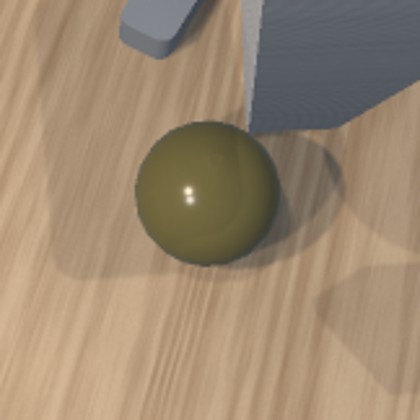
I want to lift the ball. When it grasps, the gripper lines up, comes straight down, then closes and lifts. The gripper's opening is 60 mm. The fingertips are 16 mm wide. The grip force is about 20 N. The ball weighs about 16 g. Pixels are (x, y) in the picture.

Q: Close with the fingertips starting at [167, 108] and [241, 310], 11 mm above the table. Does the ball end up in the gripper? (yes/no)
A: yes
